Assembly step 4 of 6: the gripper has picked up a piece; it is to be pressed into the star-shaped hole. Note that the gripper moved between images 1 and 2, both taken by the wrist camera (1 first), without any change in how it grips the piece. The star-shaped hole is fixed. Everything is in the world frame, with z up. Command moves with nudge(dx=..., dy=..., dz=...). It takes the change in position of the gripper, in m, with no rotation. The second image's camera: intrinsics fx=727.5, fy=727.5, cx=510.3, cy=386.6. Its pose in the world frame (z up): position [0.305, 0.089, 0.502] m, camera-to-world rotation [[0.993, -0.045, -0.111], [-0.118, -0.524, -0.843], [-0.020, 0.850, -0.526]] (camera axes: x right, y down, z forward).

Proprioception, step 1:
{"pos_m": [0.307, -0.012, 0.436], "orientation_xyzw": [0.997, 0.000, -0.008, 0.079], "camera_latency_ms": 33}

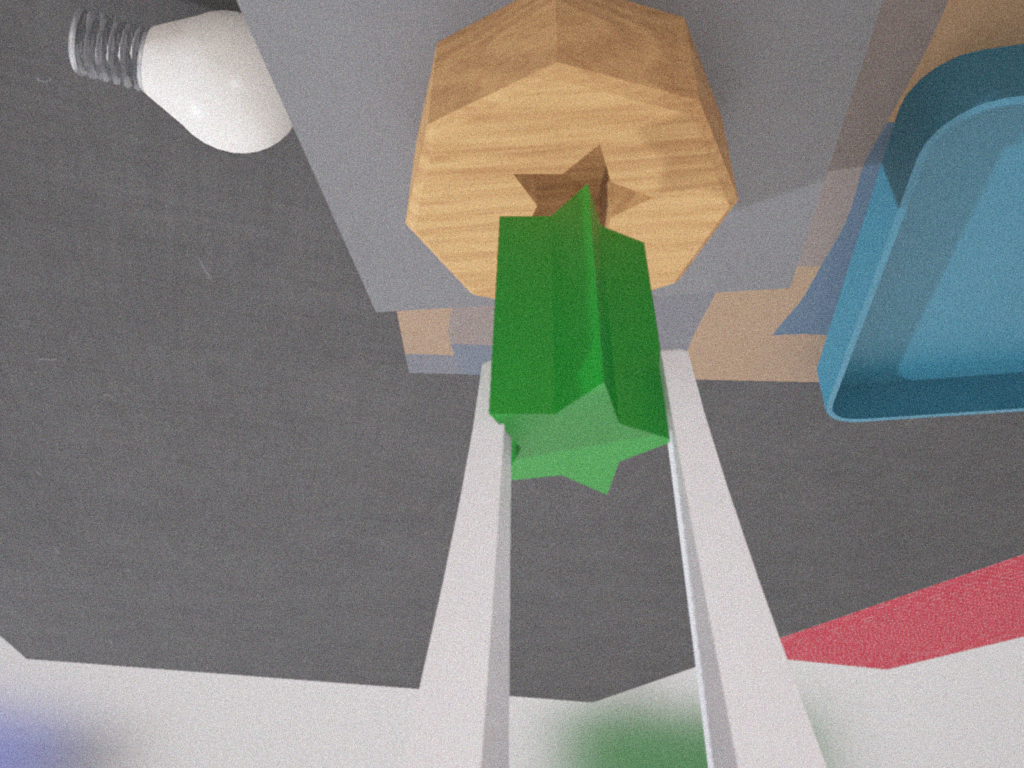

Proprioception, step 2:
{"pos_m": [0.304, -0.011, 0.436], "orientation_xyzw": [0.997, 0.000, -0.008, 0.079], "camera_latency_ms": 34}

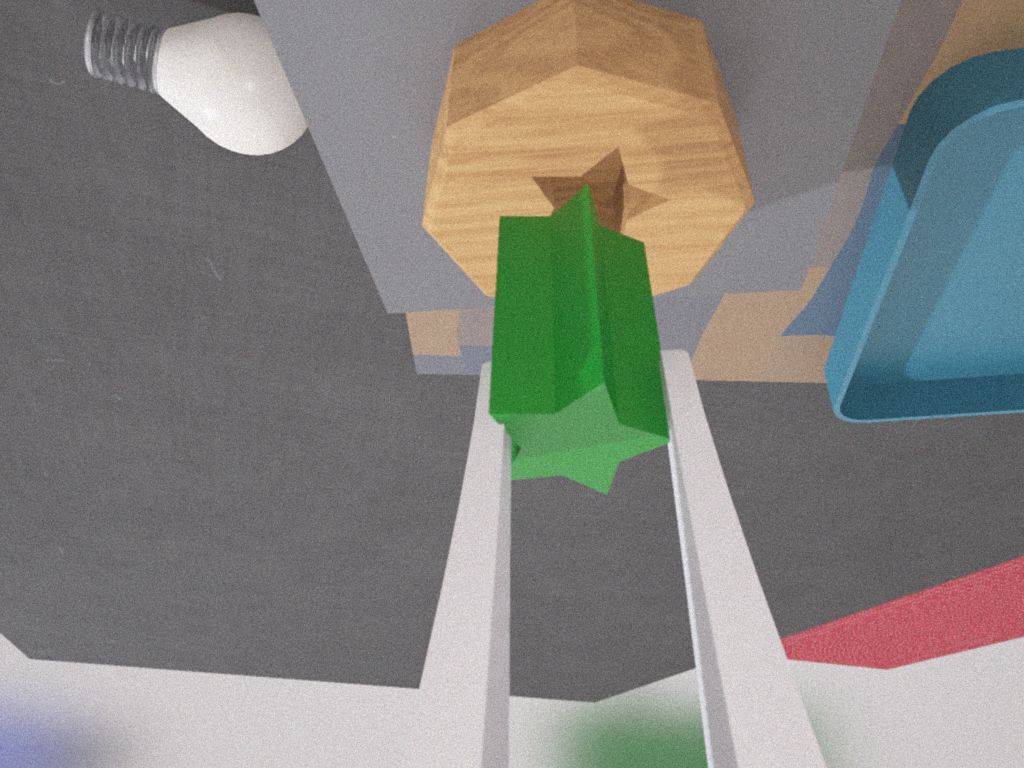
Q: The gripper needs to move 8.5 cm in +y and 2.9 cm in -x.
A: nudge(dx=-0.029, dy=0.085, dz=0.000)
